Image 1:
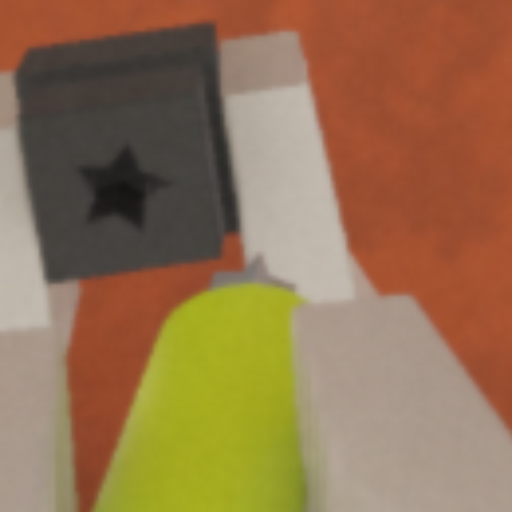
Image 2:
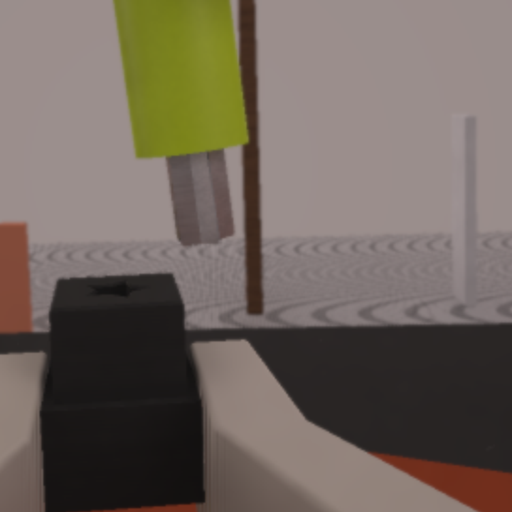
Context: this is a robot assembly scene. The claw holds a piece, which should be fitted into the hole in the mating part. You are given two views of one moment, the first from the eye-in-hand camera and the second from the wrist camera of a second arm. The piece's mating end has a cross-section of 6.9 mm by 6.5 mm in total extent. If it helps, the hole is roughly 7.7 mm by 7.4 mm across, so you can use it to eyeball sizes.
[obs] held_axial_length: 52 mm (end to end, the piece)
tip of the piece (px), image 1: (254, 290)
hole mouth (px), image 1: (120, 189)
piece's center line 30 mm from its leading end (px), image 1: (214, 451)
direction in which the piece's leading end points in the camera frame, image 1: [0.04, -0.16, 0.99]
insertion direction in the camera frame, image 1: [-0.06, -0.15, 0.99]
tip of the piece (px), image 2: (204, 239)
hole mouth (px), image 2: (116, 288)
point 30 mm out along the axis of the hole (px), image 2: (105, 46)
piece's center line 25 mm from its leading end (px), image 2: (174, 21)
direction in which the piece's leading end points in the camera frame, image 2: [0.14, 0.99, 0.10]
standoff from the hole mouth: 7.2 mm
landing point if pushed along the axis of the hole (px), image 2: (206, 301)
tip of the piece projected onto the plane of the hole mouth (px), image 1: (253, 262)

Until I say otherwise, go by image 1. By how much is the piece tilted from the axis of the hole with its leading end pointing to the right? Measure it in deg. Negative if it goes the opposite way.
6

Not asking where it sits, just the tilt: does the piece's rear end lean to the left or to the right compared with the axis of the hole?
left

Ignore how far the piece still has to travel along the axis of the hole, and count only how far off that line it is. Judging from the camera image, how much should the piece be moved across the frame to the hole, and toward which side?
11.9 mm toward the left

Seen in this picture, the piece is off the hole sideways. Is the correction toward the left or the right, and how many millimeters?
Toward the left, 11.9 mm

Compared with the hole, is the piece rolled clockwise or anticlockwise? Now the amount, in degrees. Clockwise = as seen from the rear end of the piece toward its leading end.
anticlockwise, 1°

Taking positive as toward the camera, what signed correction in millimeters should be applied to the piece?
+5.6 mm

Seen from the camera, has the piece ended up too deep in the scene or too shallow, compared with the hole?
Too deep
